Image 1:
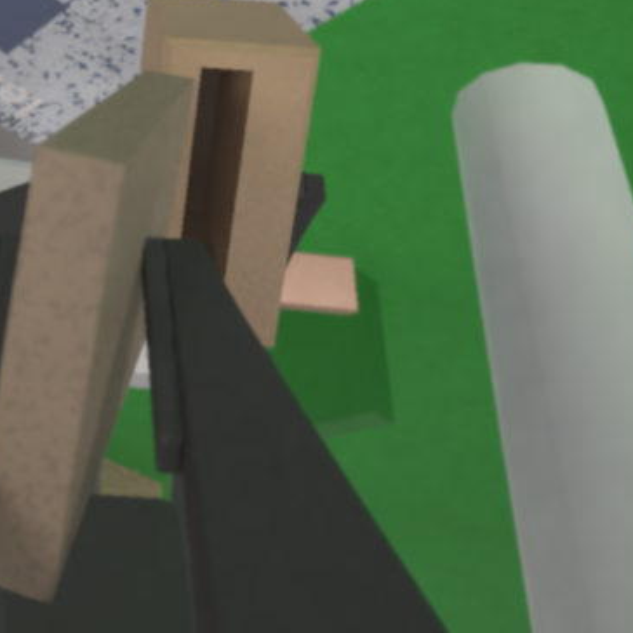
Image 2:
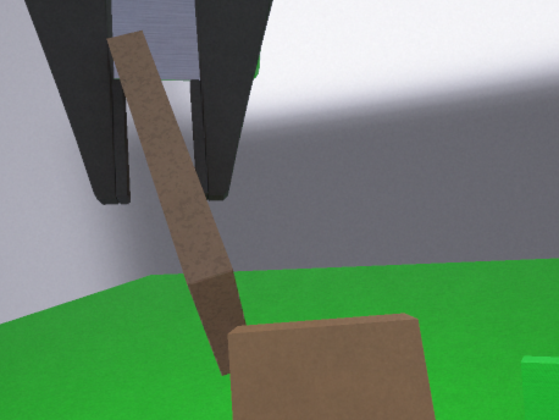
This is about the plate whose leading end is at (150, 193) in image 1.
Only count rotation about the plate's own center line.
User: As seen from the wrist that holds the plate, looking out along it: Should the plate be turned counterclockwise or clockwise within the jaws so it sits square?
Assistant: counterclockwise

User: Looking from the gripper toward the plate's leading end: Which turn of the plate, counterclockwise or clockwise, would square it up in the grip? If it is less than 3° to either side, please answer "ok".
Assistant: counterclockwise
